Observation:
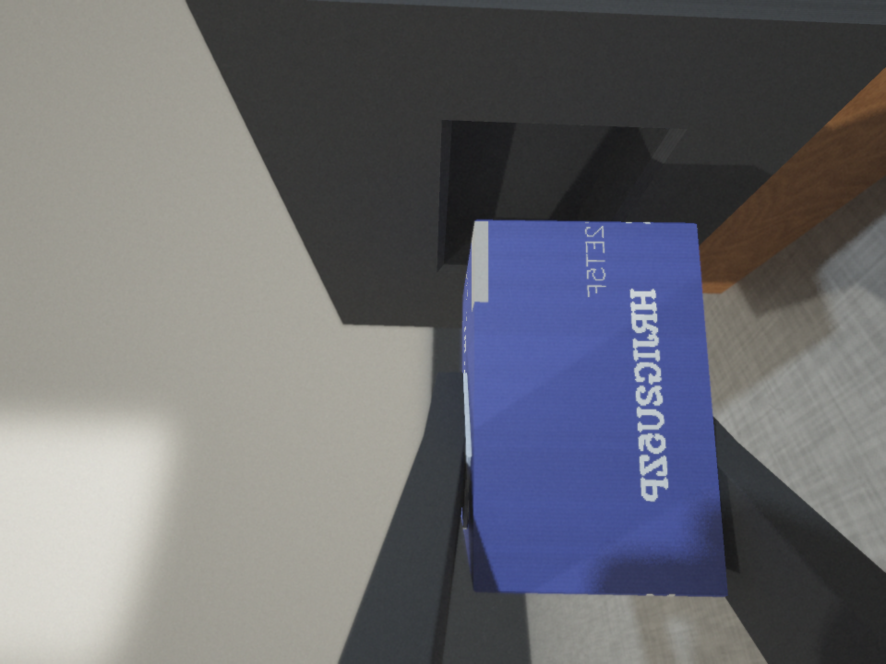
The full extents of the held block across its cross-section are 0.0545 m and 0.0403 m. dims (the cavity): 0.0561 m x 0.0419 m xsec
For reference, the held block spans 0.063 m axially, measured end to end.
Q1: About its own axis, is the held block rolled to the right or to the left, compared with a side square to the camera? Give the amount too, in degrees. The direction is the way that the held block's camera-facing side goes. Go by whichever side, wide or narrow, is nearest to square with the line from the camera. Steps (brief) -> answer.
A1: Across its leading end, its midline runs from [469, 266] to [633, 268]
Square to the camera, that would run from [470, 271] to [638, 262]
So it's rolled about 13° to the right
Answer: Right, 13 deg
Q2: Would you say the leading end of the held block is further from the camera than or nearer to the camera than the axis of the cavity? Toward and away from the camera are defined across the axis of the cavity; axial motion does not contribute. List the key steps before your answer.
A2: Leading end at [551, 267], cavity at [531, 218]
Gap along the axis ≈ 12.6 mm
Pushed straight in, it lands at [548, 222]
Its miss has a component of 5.7 px further from the camera
Scale that way ≈ 2.29 px/mm
Offset = 5.7 / 2.29 = 2.5 mm
Answer: Further
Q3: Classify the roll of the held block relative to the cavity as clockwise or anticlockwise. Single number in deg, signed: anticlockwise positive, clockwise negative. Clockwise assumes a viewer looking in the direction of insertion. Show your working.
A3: Across its leading end, its midline runs from [469, 266] to [633, 268]
Matched to the cavity, that would run from [469, 265] to [632, 269]
So it's rolled about 1° anticlockwise
Answer: 1
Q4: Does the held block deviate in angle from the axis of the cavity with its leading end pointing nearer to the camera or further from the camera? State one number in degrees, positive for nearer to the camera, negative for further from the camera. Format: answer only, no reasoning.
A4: 10
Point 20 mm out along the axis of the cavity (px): [535, 291]
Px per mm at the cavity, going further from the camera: 2.3
